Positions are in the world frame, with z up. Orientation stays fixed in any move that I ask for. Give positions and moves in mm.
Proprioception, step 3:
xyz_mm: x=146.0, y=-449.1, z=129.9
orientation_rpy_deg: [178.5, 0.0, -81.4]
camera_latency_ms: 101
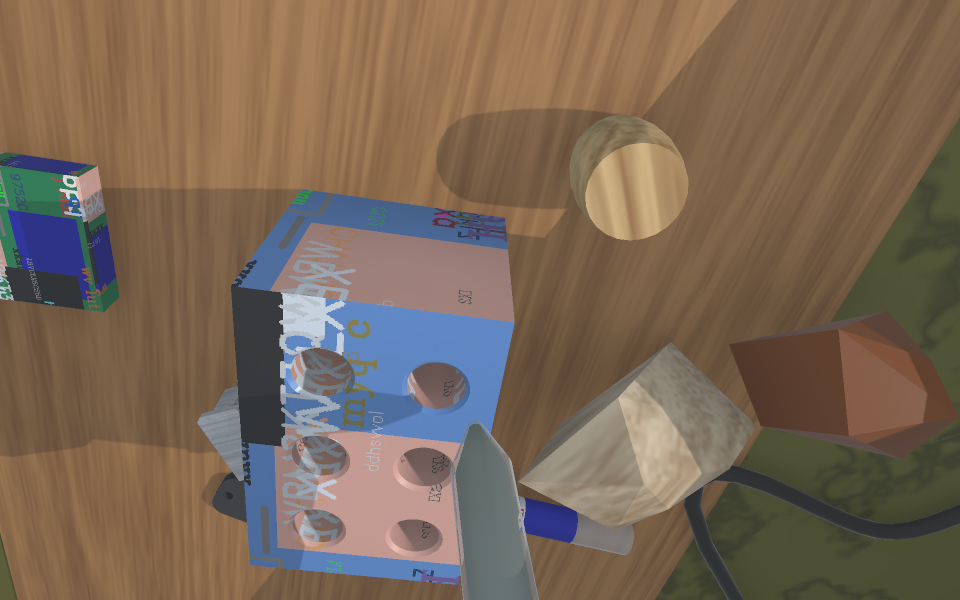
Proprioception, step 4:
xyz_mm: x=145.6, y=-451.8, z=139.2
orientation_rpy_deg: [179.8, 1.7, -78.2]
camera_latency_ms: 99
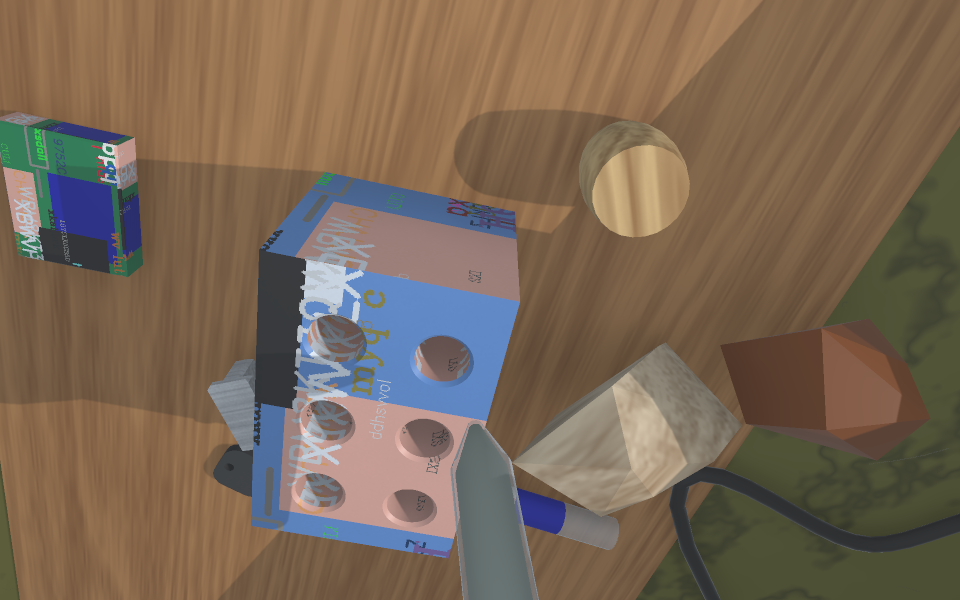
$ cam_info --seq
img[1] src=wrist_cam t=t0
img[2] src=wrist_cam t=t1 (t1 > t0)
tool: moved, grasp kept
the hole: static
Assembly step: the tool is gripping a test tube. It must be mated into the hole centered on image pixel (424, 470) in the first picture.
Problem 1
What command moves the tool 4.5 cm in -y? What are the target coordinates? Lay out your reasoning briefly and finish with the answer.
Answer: Now at x=145.6, y=-451.8, z=139.2
Move by x=0.0, y=-45.0, z=0.0
x: 145.6 + 0.0 = 145.6
y: -451.8 - 45.0 = -496.8
z: 139.2 + 0.0 = 139.2
=> x=145.6, y=-496.8, z=139.2
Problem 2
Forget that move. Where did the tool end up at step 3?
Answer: x=146.0, y=-449.1, z=129.9
